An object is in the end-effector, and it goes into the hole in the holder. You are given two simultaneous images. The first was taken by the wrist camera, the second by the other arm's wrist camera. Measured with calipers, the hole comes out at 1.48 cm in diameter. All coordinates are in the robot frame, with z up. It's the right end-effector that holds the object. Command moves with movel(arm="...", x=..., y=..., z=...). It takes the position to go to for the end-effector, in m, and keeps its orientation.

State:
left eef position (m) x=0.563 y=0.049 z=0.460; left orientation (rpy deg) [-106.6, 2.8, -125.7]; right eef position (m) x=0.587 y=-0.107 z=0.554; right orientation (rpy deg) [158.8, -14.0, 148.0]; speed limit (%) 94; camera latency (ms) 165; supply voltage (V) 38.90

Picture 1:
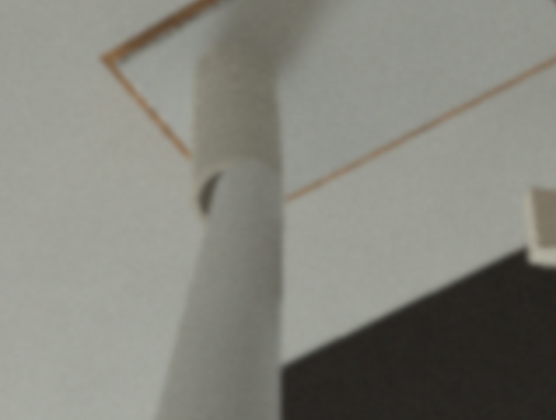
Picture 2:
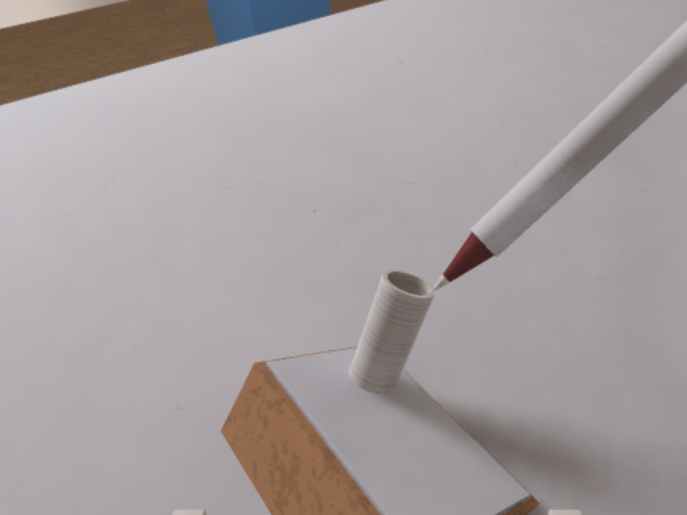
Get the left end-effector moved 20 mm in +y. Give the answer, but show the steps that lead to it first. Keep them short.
Now at x=0.563 y=0.049 z=0.460
Move by x=0.000 y=0.020 z=0.000
x: 0.563 + 0.000 = 0.563
y: 0.049 + 0.020 = 0.069
z: 0.460 + 0.000 = 0.460
Answer: movel(arm="left", x=0.563, y=0.069, z=0.460)
